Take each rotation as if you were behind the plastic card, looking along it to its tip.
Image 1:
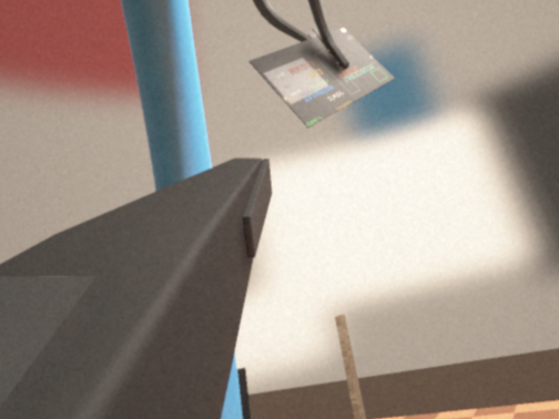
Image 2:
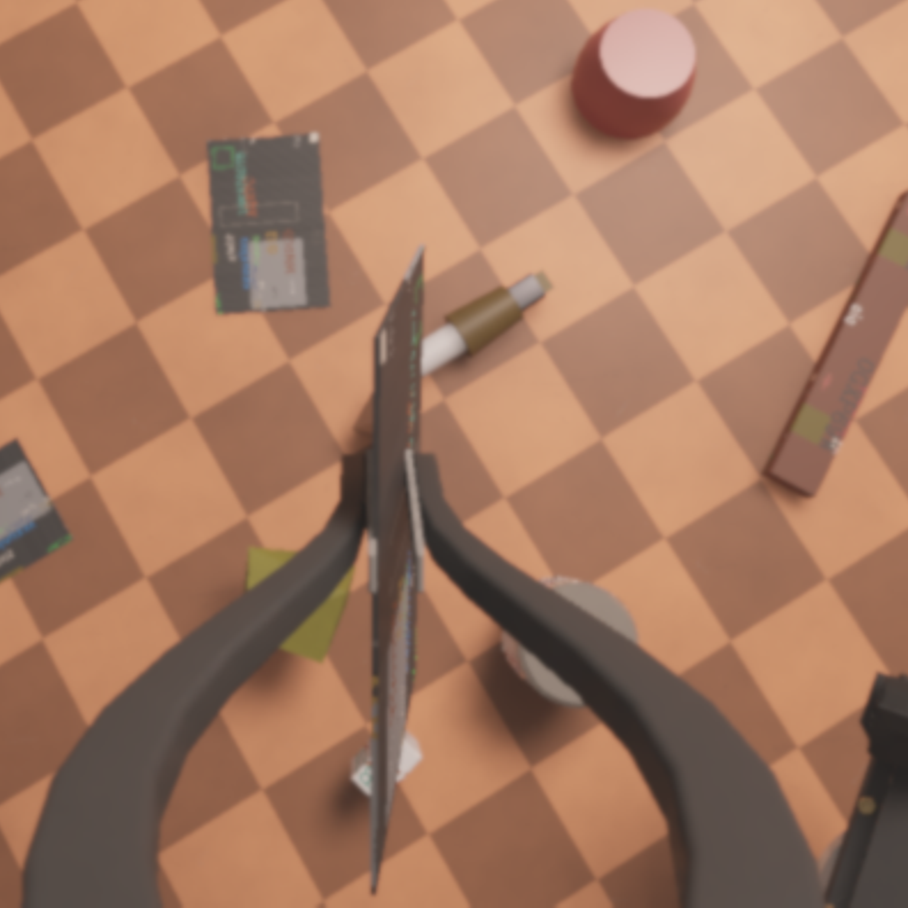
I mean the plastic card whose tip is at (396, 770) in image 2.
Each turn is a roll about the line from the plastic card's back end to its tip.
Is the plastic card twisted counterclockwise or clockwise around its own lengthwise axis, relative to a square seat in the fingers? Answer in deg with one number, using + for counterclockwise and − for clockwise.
-9
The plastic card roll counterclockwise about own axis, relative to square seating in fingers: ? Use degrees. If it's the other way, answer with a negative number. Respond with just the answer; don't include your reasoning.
-9
